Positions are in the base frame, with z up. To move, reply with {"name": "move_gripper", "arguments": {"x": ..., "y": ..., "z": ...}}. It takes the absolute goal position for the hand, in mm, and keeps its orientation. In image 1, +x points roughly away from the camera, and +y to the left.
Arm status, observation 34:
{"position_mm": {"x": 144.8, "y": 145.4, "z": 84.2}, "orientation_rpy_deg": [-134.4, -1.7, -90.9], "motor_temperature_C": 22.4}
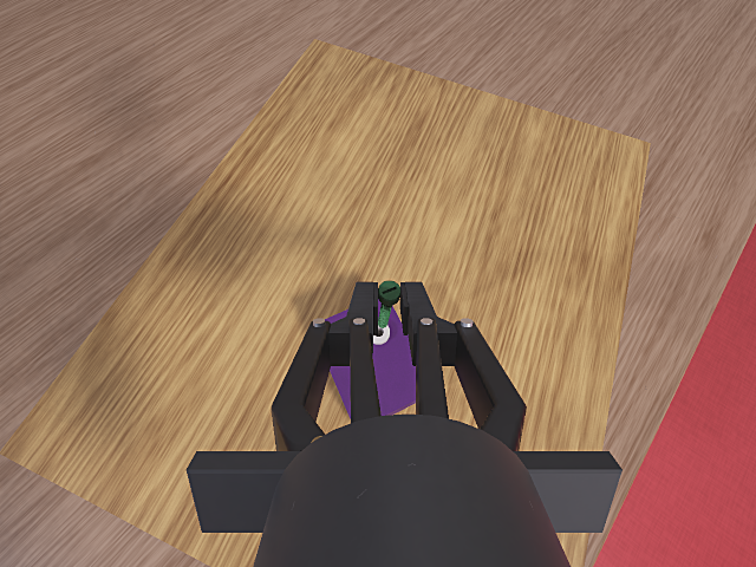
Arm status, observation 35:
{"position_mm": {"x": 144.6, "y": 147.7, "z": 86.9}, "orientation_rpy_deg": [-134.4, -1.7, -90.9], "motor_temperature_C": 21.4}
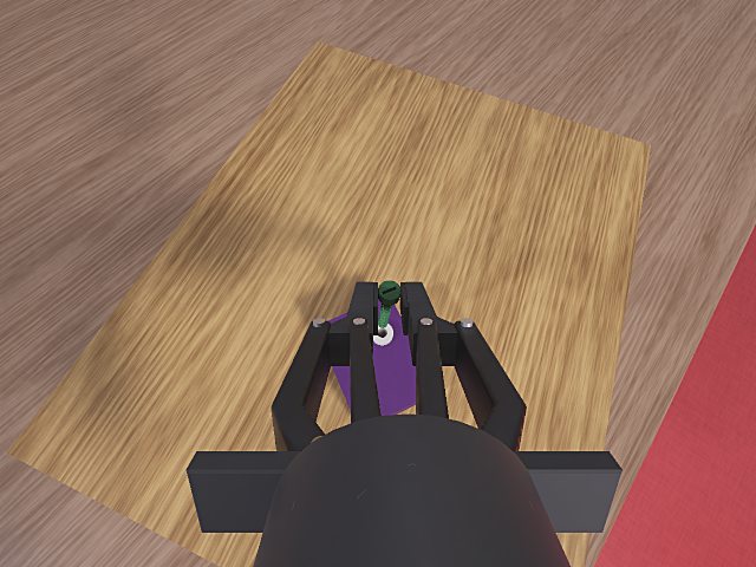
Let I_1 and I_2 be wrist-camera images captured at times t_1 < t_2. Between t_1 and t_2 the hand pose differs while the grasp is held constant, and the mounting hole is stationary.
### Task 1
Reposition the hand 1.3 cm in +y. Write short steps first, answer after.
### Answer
Now at {"x": 144.6, "y": 147.7, "z": 86.9}
Move by {"x": 0.0, "y": 13.0, "z": 0.0}
x: 144.6 + 0.0 = 144.6
y: 147.7 + 13.0 = 160.7
z: 86.9 + 0.0 = 86.9
Answer: {"name": "move_gripper", "arguments": {"x": 144.6, "y": 160.7, "z": 86.9}}
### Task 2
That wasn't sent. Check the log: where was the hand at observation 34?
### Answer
{"x": 144.8, "y": 145.4, "z": 84.2}
